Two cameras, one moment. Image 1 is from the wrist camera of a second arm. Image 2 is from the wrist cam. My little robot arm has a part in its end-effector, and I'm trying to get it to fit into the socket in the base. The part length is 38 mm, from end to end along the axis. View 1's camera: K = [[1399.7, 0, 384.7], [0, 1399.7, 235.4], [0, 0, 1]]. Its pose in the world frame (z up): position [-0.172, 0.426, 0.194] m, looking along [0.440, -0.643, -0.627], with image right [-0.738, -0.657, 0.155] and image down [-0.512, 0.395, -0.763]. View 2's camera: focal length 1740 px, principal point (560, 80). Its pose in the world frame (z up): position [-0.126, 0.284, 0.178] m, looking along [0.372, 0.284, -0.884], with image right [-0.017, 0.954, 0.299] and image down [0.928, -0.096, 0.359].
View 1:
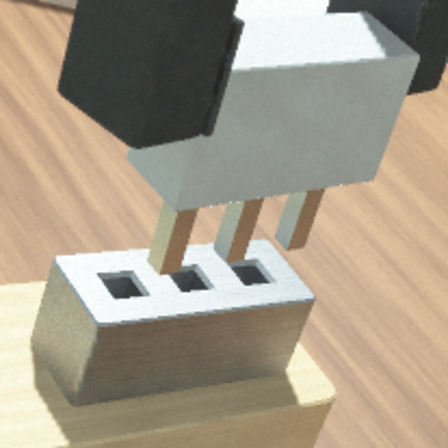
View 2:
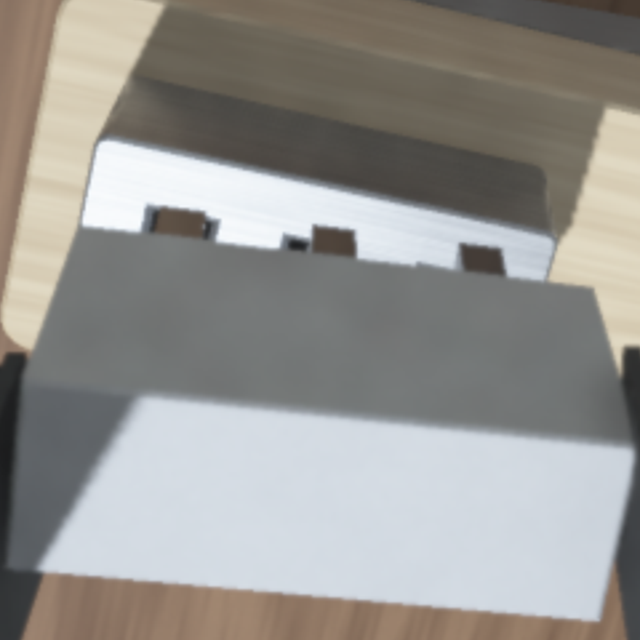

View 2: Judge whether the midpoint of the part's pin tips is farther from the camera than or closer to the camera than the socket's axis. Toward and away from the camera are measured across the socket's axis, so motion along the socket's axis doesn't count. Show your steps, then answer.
View 2: leading end at (331, 246), socket at (311, 273)
View 1: leading end at (228, 254), socket at (189, 278)
Let g be the gap along the axis, d the offset away from view 2's camera, and s the offset to the right in view 2
s ≈ 1.3 mm
In view 2 it looks -2.3 mm out along the axis: 0.42 g + 0.91 d - 0.01 s = -2.3
In view 1 it looks 5.4 mm out along the axis: 0.83 g + 0.39 d - 0.4 s = 5.4
Solving: g = 10.6 mm, d = -7.4 mm
Answer: closer
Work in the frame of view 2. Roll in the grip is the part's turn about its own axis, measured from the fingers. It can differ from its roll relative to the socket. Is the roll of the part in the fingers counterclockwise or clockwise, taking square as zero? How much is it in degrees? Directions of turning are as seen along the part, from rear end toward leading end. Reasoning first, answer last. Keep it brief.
Across its leading end, its midline runs from (158, 225) to (498, 267)
Square in the fingers, that would run from (158, 251) to (500, 242)
So it's rolled about 9° clockwise
Answer: 9 deg clockwise
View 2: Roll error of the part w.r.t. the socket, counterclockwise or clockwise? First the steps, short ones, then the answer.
Across its leading end, its midline runs from (158, 225) to (498, 267)
Matched to the socket, that would run from (161, 213) to (495, 279)
So it's rolled about 5° counterclockwise
Answer: counterclockwise
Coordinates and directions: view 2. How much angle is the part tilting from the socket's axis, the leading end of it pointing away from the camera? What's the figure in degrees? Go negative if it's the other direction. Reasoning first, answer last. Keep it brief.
If it were straight, the part would be seen about 24° from end-on
It's seen about 24° from end-on
Its rear end leans 24 - 24 = 0°
Answer: 0
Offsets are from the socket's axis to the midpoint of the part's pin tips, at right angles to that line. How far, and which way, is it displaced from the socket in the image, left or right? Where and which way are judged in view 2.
1.3 mm right
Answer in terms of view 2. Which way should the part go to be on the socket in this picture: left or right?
left
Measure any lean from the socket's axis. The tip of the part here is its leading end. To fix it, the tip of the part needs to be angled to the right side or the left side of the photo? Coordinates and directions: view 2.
It needs to be angled to the right side.
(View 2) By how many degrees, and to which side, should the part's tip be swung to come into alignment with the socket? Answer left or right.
2 degrees, right
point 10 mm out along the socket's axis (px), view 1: (207, 228)
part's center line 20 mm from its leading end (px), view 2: (328, 365)
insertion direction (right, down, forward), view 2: [-0.08, -0.32, 0.95]
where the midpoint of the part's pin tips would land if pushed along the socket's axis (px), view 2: (336, 197)
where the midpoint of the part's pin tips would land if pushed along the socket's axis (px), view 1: (209, 307)
